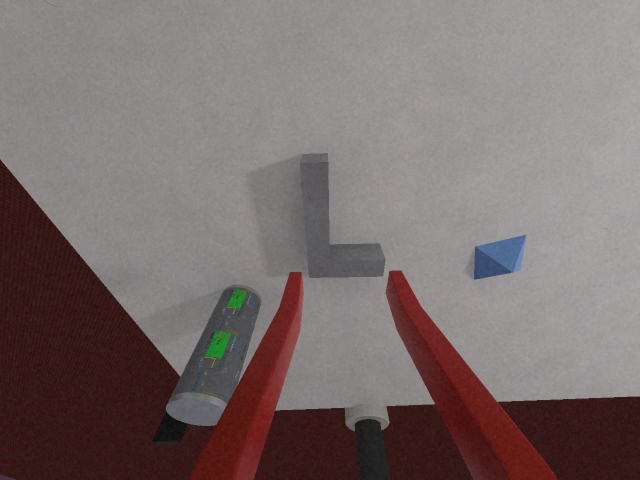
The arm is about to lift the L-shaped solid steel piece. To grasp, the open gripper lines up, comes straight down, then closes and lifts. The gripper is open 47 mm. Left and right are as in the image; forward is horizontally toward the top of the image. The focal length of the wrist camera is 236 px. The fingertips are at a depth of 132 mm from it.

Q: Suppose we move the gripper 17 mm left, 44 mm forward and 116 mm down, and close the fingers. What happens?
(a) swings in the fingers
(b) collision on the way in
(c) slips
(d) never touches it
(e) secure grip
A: a

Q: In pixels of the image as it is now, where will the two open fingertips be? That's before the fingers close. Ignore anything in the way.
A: (291, 153) and (345, 152)
